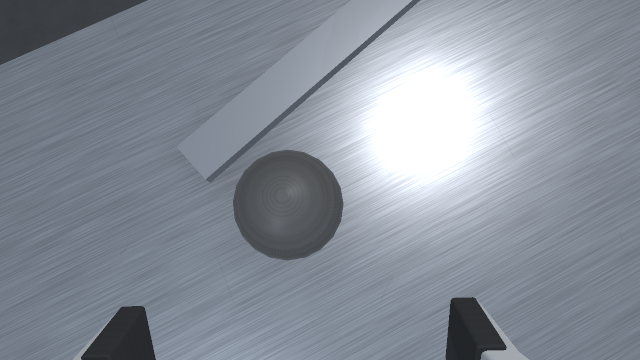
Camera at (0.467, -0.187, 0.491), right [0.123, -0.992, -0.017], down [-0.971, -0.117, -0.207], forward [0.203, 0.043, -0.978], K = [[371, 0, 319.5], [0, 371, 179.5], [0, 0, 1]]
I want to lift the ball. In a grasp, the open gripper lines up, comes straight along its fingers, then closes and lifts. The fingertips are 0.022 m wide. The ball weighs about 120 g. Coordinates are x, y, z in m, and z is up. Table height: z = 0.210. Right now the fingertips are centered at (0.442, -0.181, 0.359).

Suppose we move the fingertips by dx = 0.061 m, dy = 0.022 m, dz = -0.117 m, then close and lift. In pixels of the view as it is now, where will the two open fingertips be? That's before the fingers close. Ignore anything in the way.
(218, 202) and (364, 197)

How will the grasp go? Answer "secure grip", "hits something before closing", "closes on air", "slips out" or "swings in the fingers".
secure grip

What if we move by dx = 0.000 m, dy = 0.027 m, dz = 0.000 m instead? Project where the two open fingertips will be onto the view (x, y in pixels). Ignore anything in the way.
(74, 325) and (366, 318)
